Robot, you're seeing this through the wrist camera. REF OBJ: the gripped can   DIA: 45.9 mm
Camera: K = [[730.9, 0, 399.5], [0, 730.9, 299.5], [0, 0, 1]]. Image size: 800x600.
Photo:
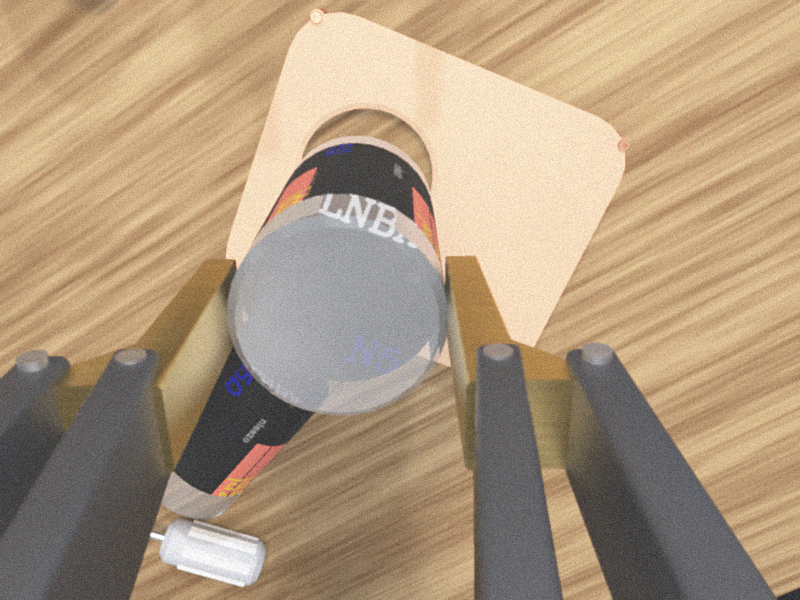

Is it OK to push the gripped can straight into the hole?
Yes. It's lined up and straight, so push it straight in.
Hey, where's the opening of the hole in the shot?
(366, 176)
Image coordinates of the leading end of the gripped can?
(358, 208)
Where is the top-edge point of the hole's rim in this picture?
(365, 108)
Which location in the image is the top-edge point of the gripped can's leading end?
(356, 141)
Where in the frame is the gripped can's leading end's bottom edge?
(359, 271)
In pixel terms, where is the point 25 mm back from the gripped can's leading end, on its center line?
(353, 233)
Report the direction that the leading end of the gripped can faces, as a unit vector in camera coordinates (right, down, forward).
[0.00, -0.40, 0.92]
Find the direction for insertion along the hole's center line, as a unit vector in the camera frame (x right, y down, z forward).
[0.00, -0.40, 0.92]
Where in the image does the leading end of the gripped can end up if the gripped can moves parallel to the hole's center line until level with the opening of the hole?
(364, 174)
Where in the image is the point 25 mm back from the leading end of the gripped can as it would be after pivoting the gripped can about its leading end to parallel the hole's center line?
(353, 233)
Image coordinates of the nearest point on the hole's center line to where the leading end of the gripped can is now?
(360, 210)
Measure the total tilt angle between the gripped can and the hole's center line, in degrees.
0.0 degrees
